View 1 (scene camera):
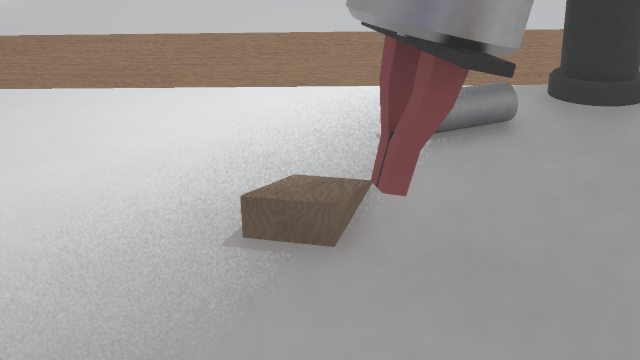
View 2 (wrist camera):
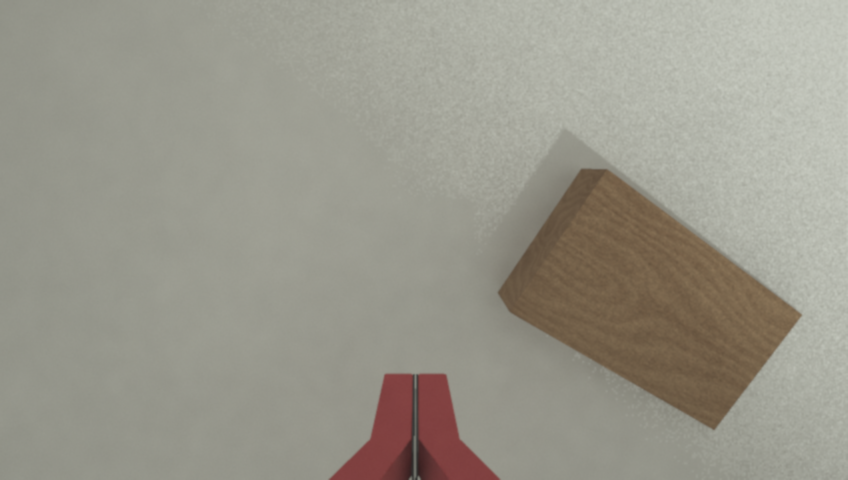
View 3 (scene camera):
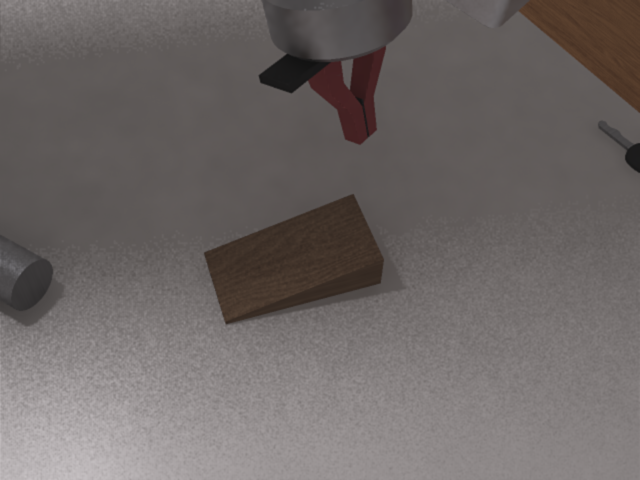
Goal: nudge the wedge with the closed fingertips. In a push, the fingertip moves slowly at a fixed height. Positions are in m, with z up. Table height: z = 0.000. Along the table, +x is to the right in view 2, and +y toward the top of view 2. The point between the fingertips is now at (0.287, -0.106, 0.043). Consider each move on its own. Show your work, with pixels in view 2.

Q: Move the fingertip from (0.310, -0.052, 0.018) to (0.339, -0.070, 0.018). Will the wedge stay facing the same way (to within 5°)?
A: Center of mass: (629, 289)
Path: (485, 198) to (573, 254)
Looking along the push, its line passes 0.001 m right of the center of mass.
That leaves almost no lever to turn it.
Answer: Yes

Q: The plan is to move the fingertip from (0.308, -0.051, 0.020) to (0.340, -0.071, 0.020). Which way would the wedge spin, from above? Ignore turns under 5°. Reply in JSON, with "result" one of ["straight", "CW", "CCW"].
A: Center of mass: (629, 289)
Path: (480, 195) to (576, 257)
Looking along the push, its line passes 0.001 m right of the center of mass.
That leaves almost no lever to turn it.
Answer: {"result": "straight"}

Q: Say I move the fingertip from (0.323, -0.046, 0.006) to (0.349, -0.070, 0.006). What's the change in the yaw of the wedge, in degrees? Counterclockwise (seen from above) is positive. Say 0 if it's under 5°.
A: Center of mass: (629, 289)
Path: (518, 178) to (589, 247)
Looking along the push, its line passes 0.001 m left of the center of mass.
That leaves almost no lever to turn it.
Answer: 0
